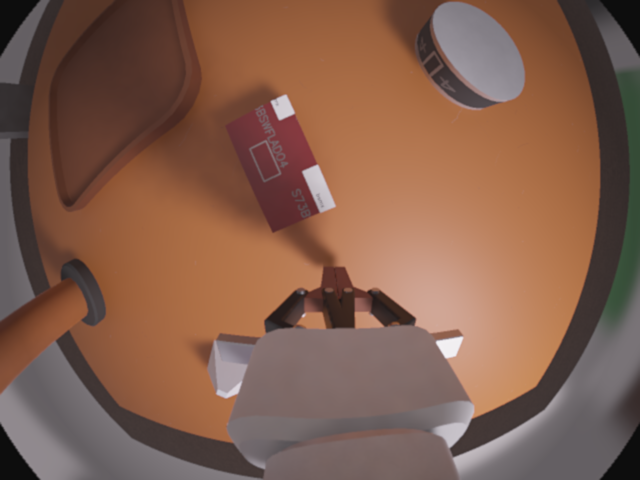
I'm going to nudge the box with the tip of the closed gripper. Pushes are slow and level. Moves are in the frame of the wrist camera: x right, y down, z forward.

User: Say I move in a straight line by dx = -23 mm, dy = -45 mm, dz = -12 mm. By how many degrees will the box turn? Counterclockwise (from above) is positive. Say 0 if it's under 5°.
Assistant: 0
